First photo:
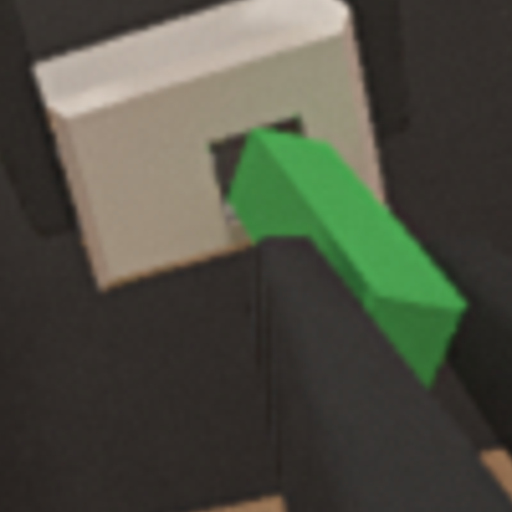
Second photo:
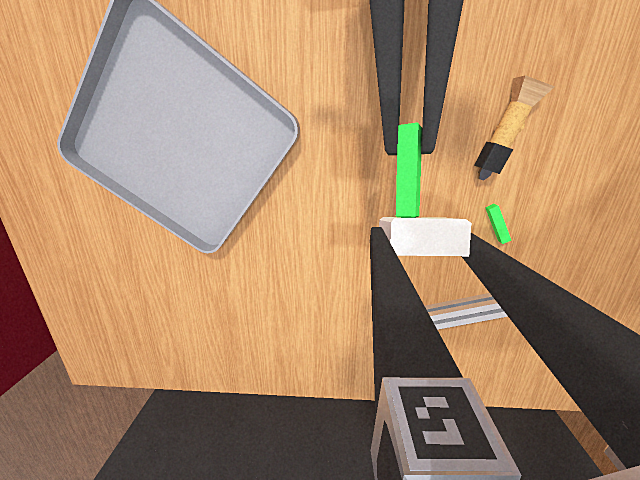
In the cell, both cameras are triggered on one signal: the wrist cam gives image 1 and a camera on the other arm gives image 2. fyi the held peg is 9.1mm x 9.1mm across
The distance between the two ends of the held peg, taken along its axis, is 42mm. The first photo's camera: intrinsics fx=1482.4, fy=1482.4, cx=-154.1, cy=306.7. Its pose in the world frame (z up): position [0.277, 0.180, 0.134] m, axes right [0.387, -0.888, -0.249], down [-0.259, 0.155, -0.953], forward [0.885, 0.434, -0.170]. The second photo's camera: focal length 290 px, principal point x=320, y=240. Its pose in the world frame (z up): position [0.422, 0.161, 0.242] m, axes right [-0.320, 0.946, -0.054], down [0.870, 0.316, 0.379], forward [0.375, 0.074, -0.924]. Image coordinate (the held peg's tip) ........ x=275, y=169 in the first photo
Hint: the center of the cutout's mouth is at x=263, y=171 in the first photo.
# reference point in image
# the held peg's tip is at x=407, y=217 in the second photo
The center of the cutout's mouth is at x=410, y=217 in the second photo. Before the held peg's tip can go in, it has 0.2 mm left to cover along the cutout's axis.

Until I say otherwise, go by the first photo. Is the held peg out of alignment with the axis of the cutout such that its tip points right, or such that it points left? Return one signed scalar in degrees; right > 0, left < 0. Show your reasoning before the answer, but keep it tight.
Tip at x=275, y=169
30 mm back along its center line: x=359, y=282
If it were straight, that would be at x=354, y=284
The difference has a component of 4.6 px right
At about 10.4 px/mm, that's 4.6 / 10.4 = 0.4 mm
Its back end leans asin(0.4 / 30) = 1° that way, so its tip points left
Answer: -1

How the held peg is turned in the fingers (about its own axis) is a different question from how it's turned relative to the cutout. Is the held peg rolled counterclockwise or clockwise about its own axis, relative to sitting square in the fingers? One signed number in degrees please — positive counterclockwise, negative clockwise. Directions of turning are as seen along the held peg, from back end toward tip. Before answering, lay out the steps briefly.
Across its tip, its midline runs from x=264, y=201 to x=287, y=137
Square in the fingers, that would run from x=271, y=201 to x=280, y=136
So it's rolled about 12° clockwise
Answer: -12

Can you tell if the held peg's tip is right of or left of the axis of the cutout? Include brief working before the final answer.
Tip at x=275, y=169, cutout at x=263, y=171
Gap along the axis ≈ 0.2 mm
Pushed straight in, it lands at x=275, y=168
Its miss has a component of 12.0 px right
Scale that way ≈ 8.74 px/mm
Offset = 12.0 / 8.74 = 1.4 mm
Answer: Right

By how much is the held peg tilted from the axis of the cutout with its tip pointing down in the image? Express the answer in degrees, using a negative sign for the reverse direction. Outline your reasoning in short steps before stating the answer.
Tip at x=275, y=169
30 mm back along its center line: x=359, y=282
If it were straight, that would be at x=354, y=284
The difference has a component of 1.3 px up in the image
At about 9.47 px/mm, that's 1.3 / 9.47 = 0.1 mm
Its back end leans asin(0.1 / 30) = 0° that way
Answer: 0

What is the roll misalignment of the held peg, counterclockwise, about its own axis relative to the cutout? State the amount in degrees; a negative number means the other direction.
-30

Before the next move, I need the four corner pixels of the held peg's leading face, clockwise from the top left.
x=254, y=130, x=320, y=144, x=297, y=207, x=231, y=194

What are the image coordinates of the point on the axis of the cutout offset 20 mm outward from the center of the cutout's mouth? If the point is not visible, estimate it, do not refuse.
x=310, y=243

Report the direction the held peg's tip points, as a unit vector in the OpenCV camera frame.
[-0.01, -0.45, 0.89]

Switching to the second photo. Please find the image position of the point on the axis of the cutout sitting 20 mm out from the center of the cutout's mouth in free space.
x=412, y=175

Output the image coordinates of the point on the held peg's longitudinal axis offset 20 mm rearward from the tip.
x=408, y=174

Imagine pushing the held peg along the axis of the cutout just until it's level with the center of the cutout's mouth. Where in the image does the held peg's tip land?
x=407, y=217
